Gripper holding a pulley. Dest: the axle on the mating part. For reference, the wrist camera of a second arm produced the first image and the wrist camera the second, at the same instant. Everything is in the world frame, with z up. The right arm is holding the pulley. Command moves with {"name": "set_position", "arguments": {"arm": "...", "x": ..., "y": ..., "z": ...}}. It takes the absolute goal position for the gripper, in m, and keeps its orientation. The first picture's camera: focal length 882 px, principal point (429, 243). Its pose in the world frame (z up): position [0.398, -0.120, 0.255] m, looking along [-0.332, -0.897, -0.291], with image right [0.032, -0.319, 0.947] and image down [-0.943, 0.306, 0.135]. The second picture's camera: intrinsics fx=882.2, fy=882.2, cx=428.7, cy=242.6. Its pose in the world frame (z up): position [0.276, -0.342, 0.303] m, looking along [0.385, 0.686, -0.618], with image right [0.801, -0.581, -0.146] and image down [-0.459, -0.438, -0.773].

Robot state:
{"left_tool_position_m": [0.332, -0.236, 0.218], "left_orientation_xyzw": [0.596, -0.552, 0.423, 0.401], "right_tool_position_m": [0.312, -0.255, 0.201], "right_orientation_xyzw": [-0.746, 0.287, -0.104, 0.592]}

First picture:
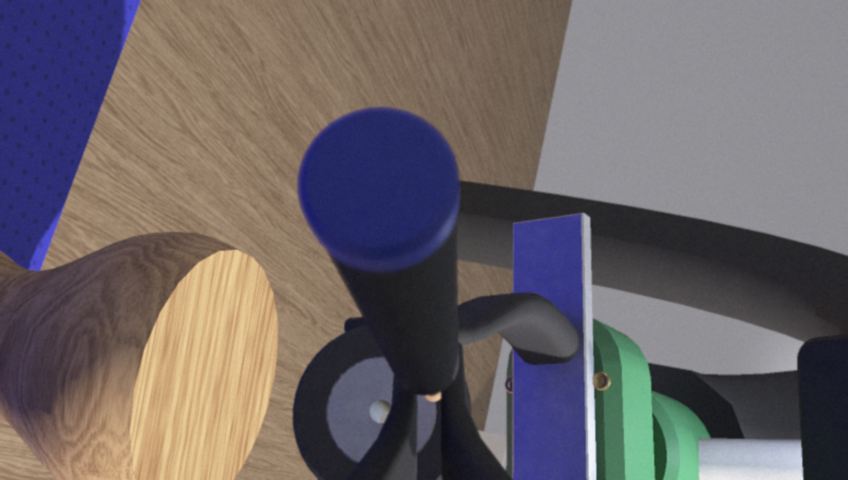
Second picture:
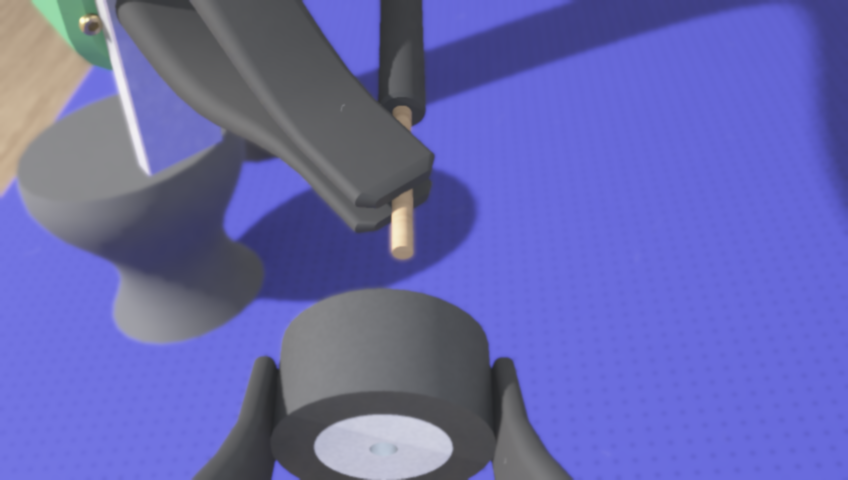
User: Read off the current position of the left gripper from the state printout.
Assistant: [0.332, -0.236, 0.218]
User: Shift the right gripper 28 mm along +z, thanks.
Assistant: {"name": "set_position", "arguments": {"arm": "right", "x": 0.312, "y": -0.255, "z": 0.229}}
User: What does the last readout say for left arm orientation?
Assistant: [0.596, -0.552, 0.423, 0.401]
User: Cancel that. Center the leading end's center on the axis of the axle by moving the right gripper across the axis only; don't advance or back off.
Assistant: {"name": "set_position", "arguments": {"arm": "right", "x": 0.314, "y": -0.259, "z": 0.210}}
